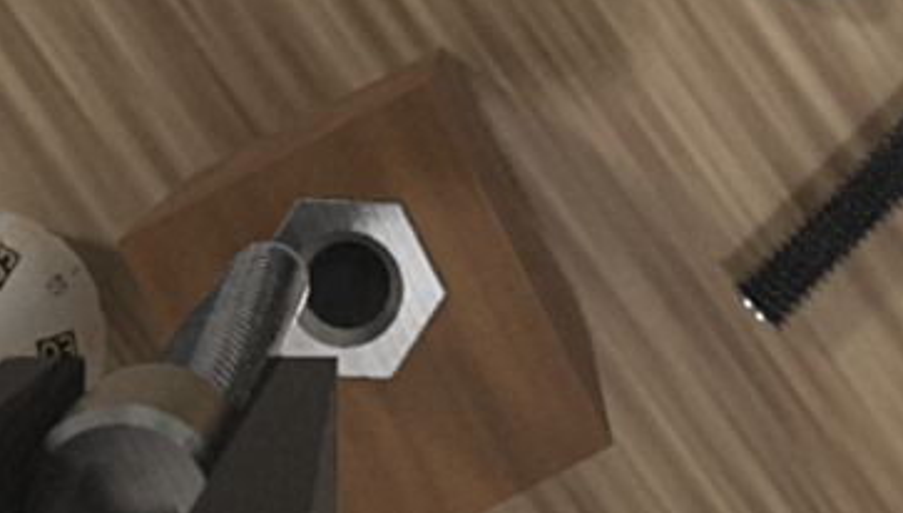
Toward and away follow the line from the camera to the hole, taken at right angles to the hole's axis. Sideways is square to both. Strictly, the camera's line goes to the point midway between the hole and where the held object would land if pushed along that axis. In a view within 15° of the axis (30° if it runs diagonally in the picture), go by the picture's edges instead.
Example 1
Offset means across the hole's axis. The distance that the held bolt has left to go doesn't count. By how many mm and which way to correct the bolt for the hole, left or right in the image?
10.2 mm right

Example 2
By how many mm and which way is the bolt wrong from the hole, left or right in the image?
10.2 mm left
